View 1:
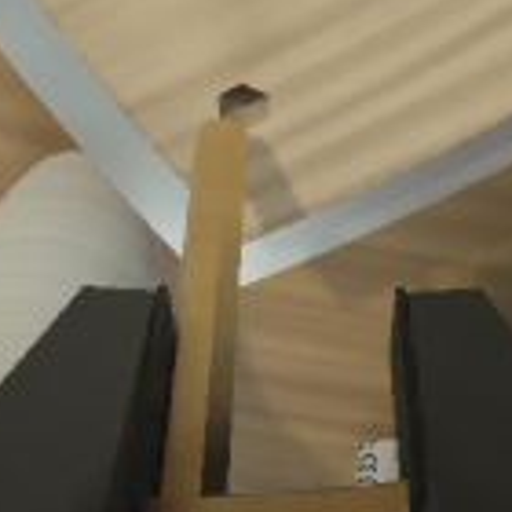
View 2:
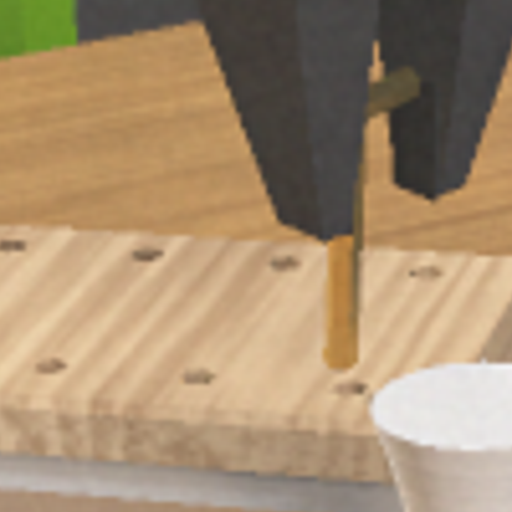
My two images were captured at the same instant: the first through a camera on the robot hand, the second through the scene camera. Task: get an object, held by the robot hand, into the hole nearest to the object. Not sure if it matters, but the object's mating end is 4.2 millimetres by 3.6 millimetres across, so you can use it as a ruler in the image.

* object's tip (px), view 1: [222, 134]
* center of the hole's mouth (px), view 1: [243, 107]
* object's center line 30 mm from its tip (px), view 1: [191, 478]
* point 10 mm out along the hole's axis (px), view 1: [236, 182]
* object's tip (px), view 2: [340, 364]
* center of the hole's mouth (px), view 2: [349, 388]
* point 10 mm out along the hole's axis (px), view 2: [345, 311]
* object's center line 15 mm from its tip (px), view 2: [344, 251]
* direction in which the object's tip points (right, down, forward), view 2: [-0.03, 0.94, 0.33]
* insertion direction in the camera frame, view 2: [0.04, 0.96, 0.26]
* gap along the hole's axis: 3.7 mm
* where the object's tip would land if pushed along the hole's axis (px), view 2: [341, 392]
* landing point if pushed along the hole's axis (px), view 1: [225, 109]
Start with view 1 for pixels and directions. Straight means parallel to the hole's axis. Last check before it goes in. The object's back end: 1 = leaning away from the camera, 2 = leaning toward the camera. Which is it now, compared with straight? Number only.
1
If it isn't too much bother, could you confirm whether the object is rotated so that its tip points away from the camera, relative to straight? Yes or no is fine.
No
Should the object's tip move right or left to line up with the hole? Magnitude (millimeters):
right, 1.4 mm
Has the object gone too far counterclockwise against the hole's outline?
No
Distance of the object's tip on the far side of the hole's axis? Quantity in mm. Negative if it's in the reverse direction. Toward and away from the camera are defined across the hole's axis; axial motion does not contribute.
0.4
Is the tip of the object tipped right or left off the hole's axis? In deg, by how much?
left, 1°
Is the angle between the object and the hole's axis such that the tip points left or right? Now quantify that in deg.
left, 1°
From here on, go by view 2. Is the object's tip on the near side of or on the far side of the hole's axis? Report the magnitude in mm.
near side, 1.2 mm
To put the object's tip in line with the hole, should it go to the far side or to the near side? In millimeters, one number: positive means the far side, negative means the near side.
1.2
